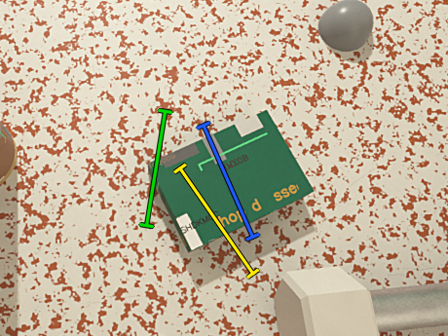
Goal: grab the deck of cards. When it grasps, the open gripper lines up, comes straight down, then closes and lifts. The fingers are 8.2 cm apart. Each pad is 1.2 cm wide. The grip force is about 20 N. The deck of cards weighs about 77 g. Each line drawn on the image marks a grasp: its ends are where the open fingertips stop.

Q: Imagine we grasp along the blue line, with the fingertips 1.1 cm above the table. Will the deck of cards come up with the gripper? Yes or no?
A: Yes
